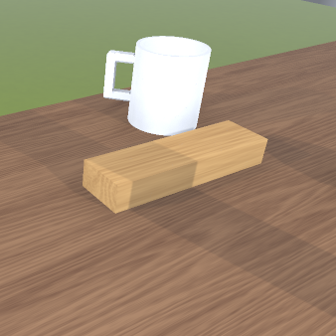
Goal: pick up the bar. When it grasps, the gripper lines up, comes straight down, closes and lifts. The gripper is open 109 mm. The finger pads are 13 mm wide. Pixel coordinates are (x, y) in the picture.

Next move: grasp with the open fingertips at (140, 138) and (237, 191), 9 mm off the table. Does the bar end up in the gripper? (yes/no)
yes
